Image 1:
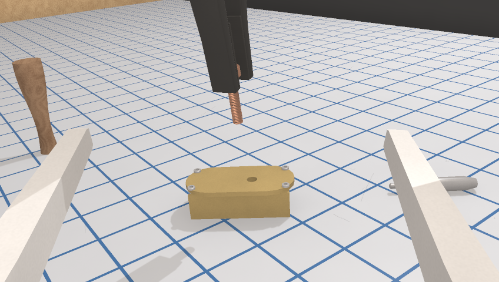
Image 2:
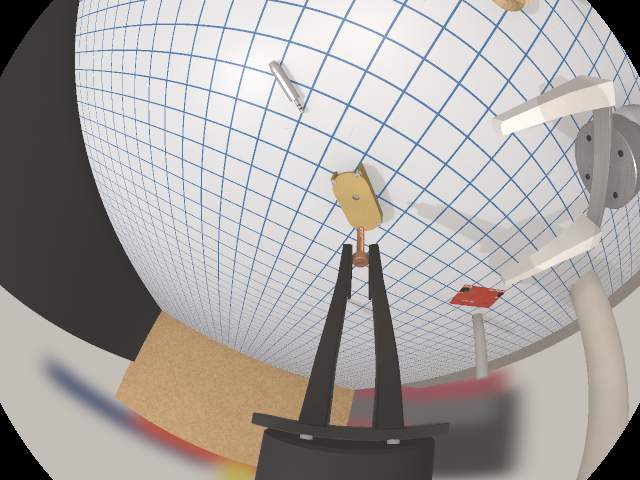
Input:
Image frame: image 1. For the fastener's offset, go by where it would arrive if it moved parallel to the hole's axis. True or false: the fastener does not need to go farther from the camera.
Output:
False

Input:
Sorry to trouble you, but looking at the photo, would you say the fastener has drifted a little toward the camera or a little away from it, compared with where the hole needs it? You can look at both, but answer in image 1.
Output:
toward

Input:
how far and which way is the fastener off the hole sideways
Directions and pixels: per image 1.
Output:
5.6 mm left

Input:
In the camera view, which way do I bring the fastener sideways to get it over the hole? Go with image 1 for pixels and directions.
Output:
To the right

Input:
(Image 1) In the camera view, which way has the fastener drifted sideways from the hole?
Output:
To the left

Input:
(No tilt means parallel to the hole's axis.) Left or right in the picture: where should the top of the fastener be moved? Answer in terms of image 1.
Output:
Right
